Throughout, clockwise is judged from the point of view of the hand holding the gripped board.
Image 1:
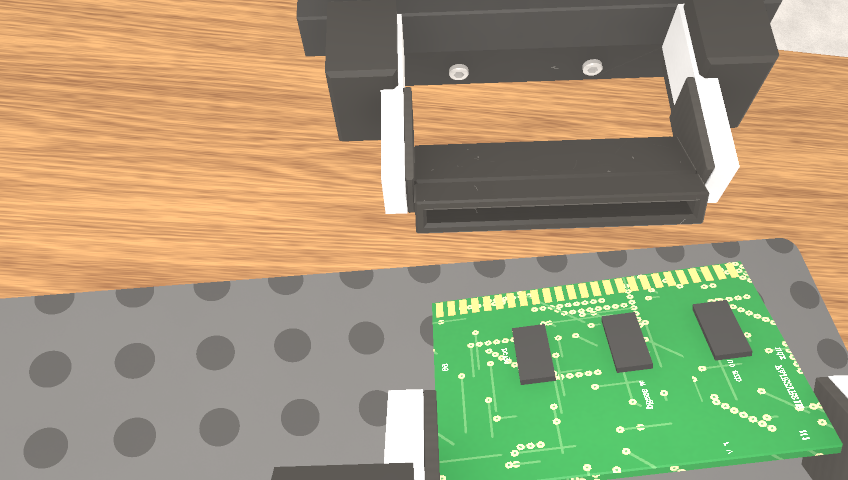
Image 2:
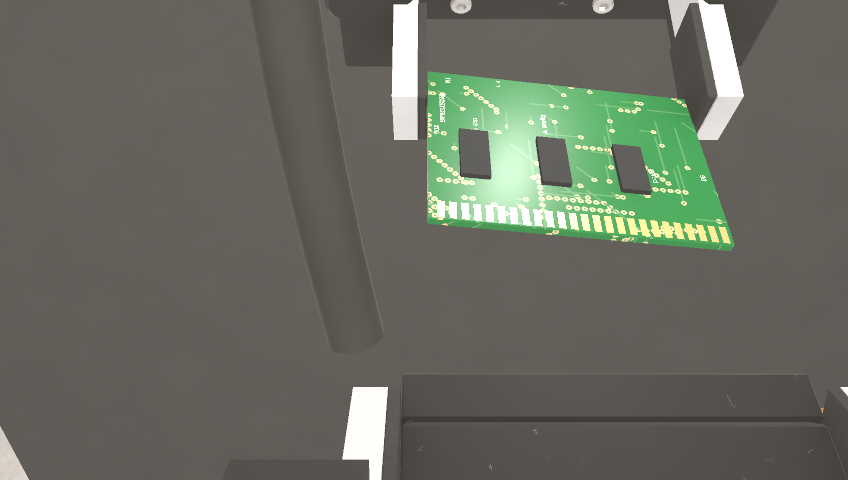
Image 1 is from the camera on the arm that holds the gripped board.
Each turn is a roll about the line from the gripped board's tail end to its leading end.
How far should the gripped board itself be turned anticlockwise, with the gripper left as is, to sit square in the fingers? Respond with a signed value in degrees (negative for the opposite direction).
-8
